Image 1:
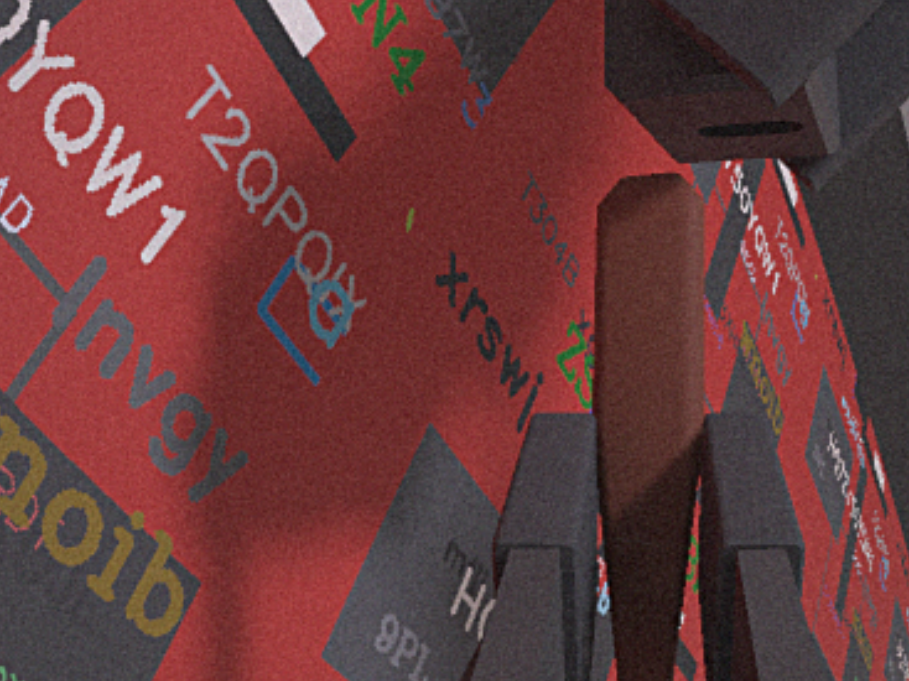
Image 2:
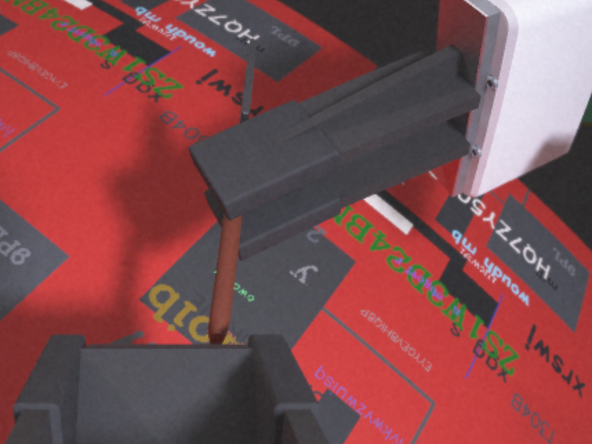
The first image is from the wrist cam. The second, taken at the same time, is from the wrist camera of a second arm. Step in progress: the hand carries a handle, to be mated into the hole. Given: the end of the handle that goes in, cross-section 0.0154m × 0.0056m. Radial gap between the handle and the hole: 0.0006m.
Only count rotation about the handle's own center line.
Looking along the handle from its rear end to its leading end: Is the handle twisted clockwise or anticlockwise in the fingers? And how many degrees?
anticlockwise, 14.9°
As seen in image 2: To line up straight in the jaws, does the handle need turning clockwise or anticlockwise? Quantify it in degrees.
anticlockwise, 14.9°
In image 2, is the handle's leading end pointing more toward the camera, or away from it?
toward
